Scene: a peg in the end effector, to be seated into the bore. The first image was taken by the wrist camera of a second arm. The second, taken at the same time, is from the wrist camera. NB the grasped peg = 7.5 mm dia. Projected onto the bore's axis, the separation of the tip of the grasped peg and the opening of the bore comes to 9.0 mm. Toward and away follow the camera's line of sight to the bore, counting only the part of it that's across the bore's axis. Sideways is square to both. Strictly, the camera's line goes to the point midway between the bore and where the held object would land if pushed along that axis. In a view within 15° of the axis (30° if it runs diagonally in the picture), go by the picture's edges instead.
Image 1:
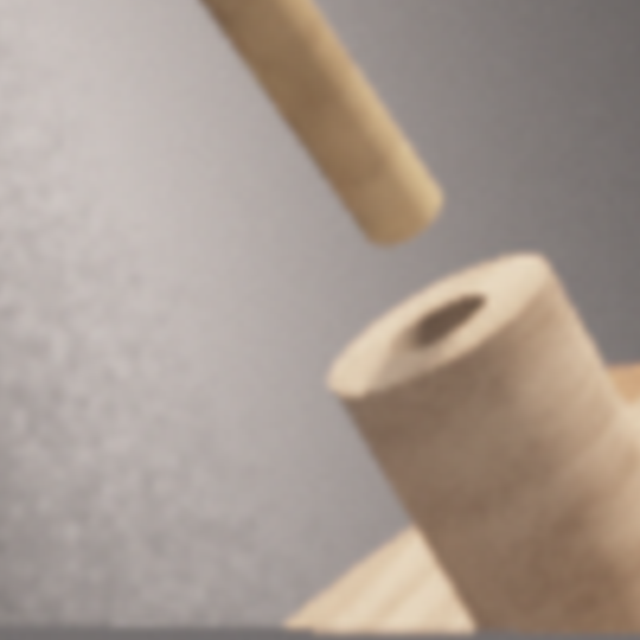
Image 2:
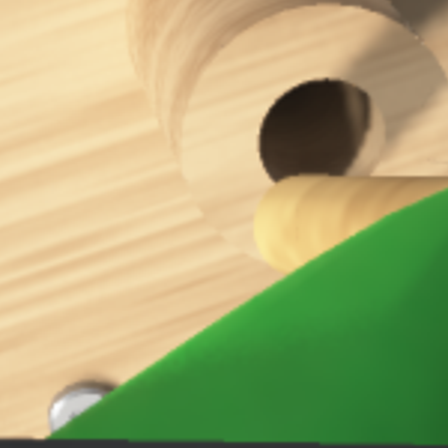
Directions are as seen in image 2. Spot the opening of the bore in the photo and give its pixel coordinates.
(322, 139)
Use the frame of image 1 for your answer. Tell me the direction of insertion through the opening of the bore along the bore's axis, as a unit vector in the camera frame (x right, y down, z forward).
[0.47, 0.83, 0.30]
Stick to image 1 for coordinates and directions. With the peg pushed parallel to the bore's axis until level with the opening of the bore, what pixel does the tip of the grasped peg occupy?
(450, 300)
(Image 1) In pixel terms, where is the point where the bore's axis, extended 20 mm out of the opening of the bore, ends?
(325, 127)
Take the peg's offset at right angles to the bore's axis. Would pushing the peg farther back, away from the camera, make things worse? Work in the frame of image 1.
Yes
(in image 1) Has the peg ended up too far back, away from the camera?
Yes
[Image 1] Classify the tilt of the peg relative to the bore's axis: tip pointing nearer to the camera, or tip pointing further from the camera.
Further
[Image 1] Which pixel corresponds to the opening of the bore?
(437, 323)
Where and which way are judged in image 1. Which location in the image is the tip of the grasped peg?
(402, 214)
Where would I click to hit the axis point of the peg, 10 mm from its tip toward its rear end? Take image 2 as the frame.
(356, 229)
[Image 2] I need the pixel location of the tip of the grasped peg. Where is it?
(302, 226)
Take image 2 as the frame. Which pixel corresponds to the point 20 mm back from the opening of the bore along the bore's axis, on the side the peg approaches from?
(382, 233)
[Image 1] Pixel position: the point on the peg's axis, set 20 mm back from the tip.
(290, 52)
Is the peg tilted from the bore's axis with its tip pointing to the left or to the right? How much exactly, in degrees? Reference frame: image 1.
Right, 4 degrees
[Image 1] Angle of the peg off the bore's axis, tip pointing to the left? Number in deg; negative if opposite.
-4
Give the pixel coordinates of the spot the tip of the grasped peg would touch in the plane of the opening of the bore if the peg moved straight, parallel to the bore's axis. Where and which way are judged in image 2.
(278, 184)
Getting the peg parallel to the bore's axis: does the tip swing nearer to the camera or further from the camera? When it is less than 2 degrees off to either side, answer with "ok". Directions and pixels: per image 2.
Nearer
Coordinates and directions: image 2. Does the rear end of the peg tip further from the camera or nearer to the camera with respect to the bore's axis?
Nearer
